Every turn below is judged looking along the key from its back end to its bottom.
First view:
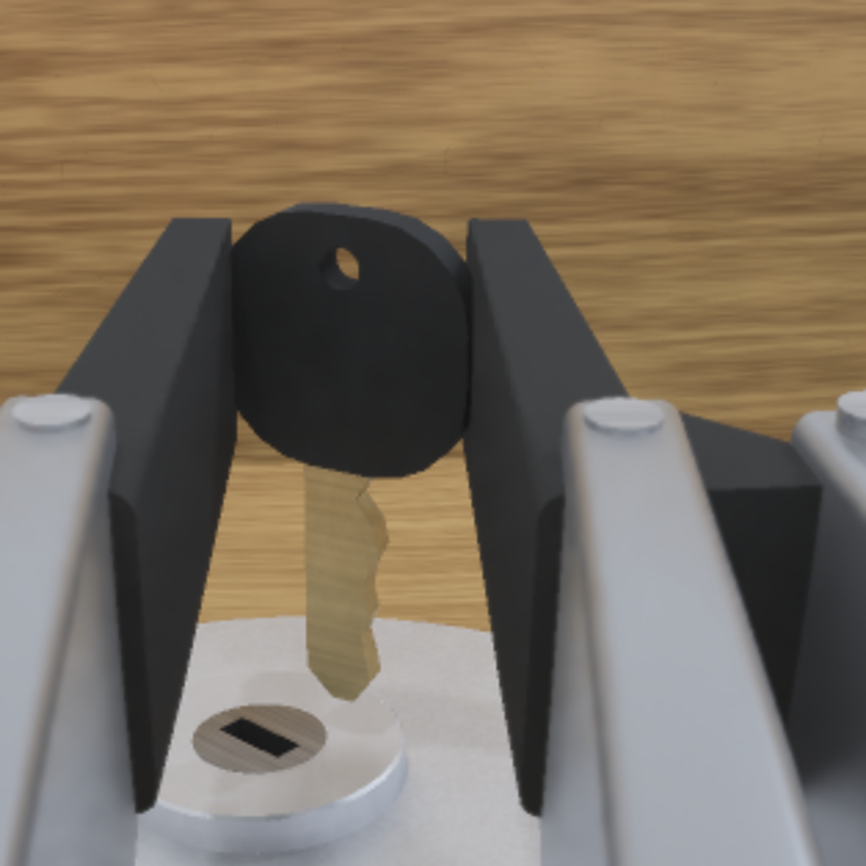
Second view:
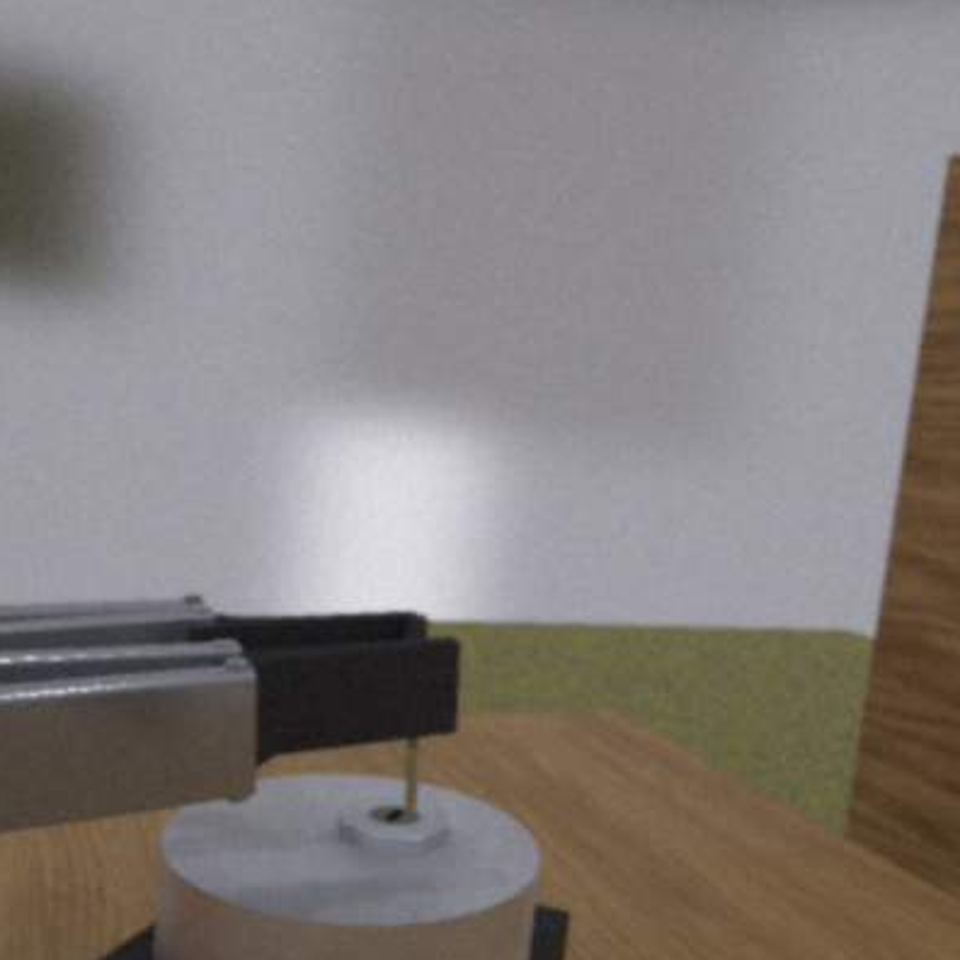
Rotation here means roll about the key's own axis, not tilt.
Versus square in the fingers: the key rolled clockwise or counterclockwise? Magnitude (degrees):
Clockwise, 25°
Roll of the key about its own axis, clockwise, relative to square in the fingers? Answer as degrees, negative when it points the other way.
+25
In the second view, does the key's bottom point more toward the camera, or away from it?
Away
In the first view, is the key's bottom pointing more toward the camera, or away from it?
Away
